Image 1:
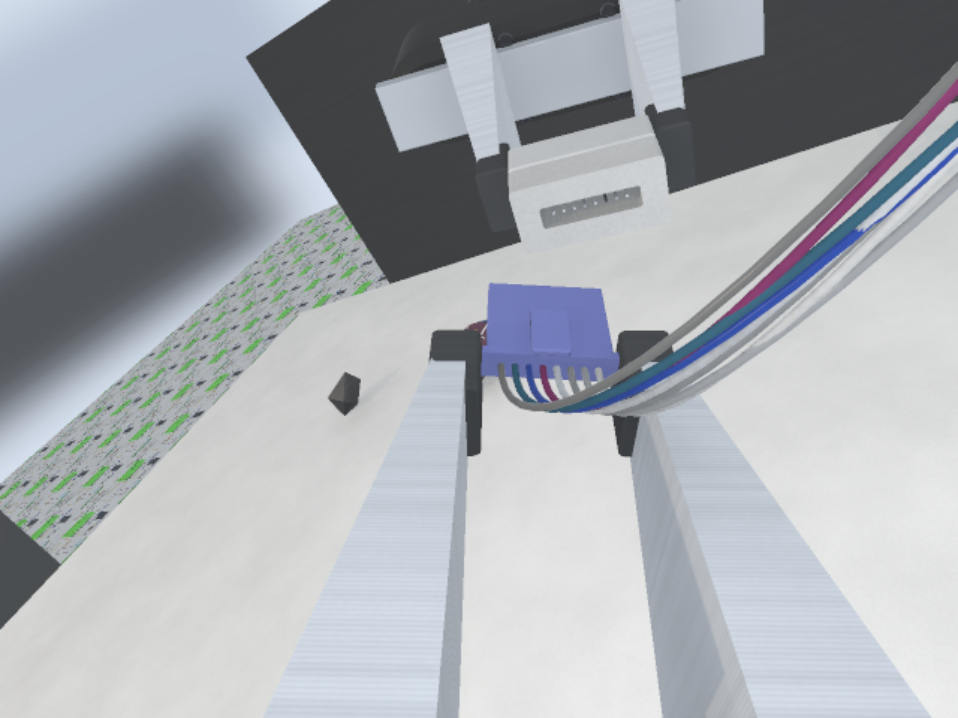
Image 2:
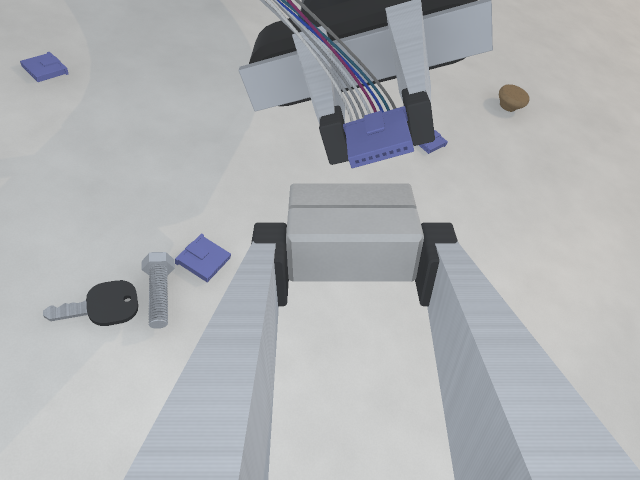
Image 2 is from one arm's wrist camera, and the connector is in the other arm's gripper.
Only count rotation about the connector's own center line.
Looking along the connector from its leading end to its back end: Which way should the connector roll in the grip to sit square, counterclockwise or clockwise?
Clockwise

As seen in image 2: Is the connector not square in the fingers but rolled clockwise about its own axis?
No

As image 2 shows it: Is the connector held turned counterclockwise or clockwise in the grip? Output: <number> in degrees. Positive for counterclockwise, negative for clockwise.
3
